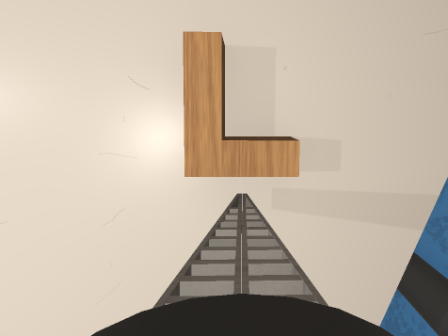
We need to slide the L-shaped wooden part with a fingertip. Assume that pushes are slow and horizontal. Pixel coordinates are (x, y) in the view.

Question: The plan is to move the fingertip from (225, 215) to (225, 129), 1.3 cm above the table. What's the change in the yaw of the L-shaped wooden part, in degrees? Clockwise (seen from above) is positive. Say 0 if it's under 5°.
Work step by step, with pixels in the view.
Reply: In the view, it goes mostly up.
The center of mass is at (225, 124).
The push's line passes through the center of mass.
Pushing up, through the center of mass, slides it with almost no turn.
Answer: 0
